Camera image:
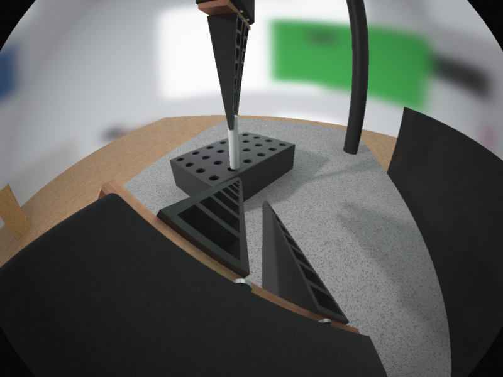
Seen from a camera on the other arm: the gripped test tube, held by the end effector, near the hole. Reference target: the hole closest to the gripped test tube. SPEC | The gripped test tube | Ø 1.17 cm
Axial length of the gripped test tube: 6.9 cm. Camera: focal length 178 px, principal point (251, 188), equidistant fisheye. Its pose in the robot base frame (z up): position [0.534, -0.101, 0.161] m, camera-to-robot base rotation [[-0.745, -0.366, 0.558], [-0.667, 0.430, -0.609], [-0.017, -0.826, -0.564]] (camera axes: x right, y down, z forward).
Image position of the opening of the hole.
(232, 168)

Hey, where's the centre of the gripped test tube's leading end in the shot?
(234, 167)

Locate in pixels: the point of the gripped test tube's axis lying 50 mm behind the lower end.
(233, 131)

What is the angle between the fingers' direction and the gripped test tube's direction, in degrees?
0°

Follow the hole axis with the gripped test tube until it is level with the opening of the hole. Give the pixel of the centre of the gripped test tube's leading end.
(234, 168)

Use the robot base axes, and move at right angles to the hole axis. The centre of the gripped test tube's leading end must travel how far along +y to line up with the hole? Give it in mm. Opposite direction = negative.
2

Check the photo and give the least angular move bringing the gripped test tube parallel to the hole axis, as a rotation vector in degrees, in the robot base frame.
[2, 4, 0]

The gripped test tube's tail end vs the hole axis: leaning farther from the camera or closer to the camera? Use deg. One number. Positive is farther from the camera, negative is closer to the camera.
-4

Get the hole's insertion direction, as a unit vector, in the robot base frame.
[0.00, 0.00, -1.00]

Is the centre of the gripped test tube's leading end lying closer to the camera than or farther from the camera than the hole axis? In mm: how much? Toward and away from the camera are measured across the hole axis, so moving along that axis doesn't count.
Can't tell exactly from this view: somewhere between 6 mm closer and 7 mm farther. A closer look or another angle would help.

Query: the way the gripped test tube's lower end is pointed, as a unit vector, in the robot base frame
[0.07, -0.04, -1.00]
